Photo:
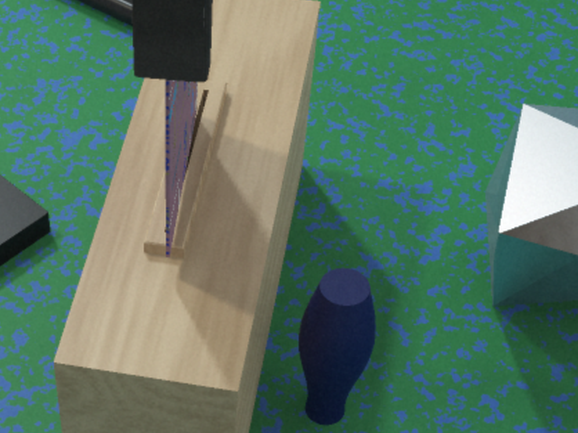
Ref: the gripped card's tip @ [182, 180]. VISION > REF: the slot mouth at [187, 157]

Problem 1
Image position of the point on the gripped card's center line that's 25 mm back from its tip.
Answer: [182, 104]

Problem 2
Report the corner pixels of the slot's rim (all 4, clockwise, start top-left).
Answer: [203, 91], [208, 92], [170, 230], [164, 229]

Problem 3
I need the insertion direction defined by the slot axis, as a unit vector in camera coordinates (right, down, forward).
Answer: [0.03, 0.59, 0.81]

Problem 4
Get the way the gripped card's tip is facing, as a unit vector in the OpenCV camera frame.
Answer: [0.03, 0.59, 0.81]

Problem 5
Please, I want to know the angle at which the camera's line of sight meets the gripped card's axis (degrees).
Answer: 46°

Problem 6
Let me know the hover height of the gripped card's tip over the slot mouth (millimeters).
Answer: 1.8 mm

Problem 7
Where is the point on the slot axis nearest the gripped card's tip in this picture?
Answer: [187, 152]

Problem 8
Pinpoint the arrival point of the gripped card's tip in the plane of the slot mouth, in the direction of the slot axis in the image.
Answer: [182, 185]

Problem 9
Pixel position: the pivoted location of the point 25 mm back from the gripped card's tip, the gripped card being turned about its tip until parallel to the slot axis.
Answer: [182, 104]

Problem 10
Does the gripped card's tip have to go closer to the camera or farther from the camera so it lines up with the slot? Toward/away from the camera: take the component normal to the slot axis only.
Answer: farther

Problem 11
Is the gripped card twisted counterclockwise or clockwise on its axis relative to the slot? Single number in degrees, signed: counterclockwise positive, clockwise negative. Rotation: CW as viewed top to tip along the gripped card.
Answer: 3

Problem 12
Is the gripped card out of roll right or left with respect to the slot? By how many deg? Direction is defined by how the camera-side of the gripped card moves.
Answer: right, 3°
